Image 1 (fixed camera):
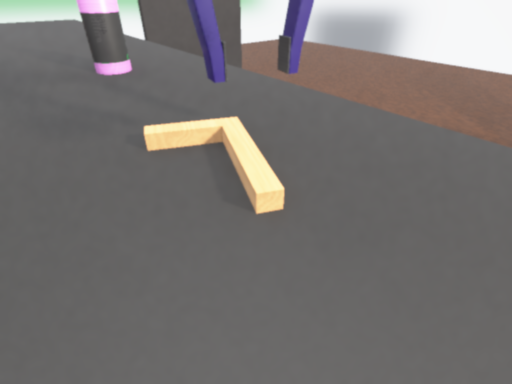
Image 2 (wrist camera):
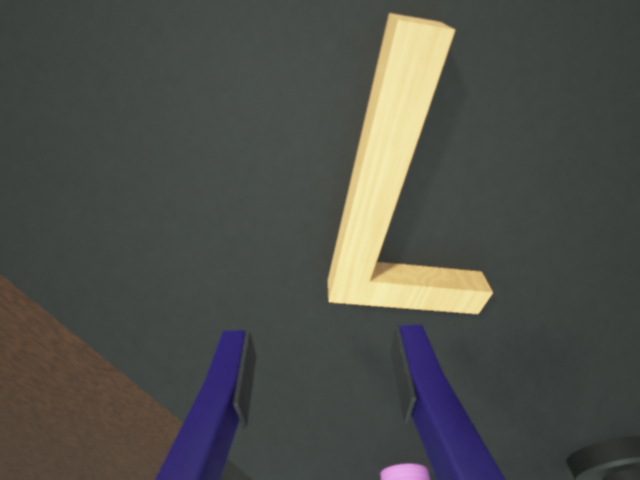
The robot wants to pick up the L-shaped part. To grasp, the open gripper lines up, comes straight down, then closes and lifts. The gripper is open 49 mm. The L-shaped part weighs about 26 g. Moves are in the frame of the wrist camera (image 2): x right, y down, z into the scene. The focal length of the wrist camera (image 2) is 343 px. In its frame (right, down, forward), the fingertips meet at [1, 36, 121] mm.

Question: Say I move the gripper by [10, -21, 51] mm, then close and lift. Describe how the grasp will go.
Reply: A finger hits the L-shaped part on the way in.

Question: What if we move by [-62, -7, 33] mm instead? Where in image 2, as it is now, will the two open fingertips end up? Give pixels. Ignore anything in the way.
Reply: [130, 305] and [239, 302]
